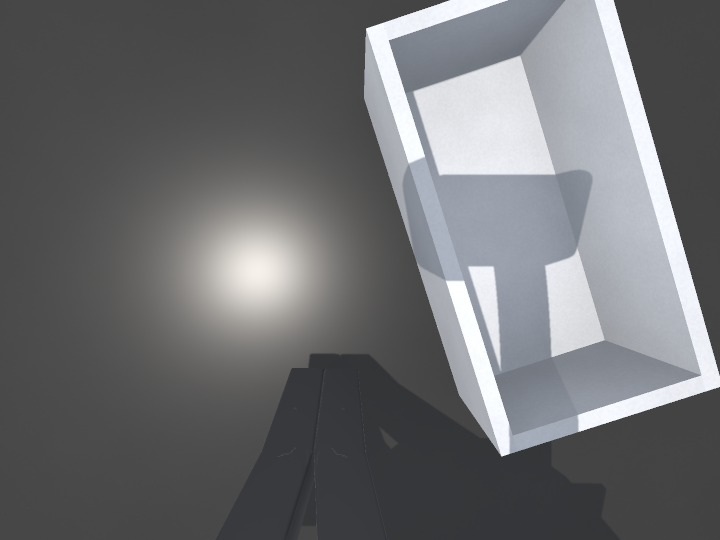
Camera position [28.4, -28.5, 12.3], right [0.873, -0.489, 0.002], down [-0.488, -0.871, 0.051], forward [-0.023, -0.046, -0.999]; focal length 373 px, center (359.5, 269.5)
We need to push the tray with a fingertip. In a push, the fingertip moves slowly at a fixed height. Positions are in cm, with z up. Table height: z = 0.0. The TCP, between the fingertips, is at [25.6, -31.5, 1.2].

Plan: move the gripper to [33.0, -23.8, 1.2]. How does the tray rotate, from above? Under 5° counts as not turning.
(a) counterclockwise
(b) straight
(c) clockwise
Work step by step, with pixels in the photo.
The push goes from [324, 381] to [417, 32].
In the photo, it goes mostly up.
The center of mass is at [509, 220].
The push's line passes left of the center of mass.
Pushing up, left of the center of mass, turns it clockwise.
Answer: c
